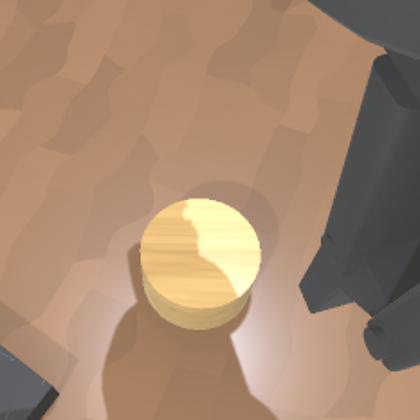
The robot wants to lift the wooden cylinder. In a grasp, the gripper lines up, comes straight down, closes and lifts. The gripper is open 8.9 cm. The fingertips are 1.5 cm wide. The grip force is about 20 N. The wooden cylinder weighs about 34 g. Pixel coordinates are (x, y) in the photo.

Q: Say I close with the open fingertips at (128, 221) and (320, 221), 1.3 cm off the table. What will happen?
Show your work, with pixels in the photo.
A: Way in: clear.
The fingers overlap it by 1.5 cm from their tips.
They meet a corner or a slope.
That's too steep for friction to hold.
Answer: It slips out as the fingers close.
